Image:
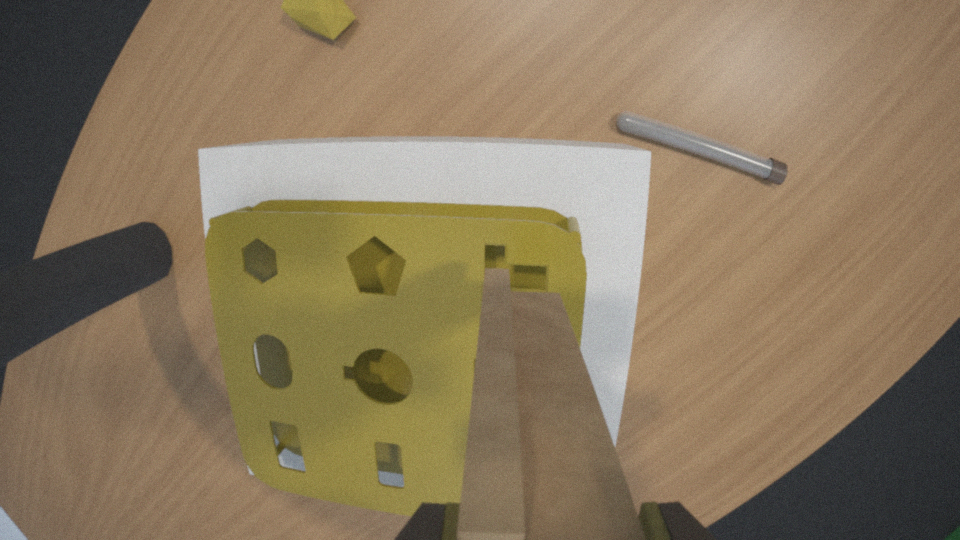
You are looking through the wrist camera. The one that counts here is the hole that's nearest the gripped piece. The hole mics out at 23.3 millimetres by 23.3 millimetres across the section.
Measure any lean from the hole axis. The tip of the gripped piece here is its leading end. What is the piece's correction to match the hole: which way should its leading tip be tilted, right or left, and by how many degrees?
Right, 5.8 degrees
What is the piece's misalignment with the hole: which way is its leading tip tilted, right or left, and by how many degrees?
Left, 5.8 degrees
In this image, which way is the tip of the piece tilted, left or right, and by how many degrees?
Left, 5.8 degrees
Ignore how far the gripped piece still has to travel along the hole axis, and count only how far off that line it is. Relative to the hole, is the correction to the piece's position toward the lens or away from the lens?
Away from the lens
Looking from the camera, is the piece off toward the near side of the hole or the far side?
Near side
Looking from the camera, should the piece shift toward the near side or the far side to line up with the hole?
Far side
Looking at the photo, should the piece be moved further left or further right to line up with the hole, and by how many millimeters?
Further left, 4.4 mm
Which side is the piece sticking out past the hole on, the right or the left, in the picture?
right
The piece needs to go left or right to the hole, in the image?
Left
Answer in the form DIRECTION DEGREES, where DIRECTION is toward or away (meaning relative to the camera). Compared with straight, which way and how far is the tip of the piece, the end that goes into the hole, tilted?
away 2.8
